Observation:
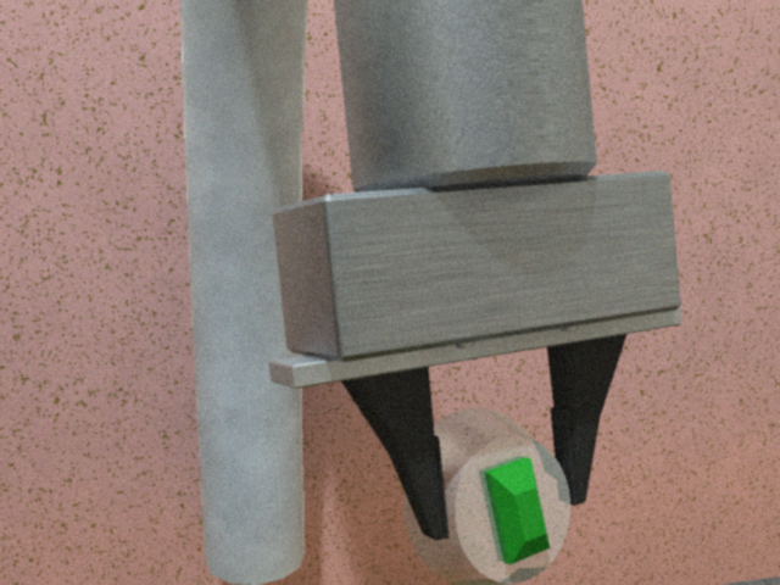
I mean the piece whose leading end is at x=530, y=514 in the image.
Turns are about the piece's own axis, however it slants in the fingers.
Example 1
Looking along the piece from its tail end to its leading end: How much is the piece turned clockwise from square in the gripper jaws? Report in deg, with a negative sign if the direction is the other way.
6.6
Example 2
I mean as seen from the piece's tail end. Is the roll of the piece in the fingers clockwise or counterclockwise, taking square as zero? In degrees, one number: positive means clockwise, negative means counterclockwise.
6.6
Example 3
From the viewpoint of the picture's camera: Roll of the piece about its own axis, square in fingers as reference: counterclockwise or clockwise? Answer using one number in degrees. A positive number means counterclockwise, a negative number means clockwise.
6.6
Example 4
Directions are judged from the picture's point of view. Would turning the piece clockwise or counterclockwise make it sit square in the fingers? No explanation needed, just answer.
clockwise
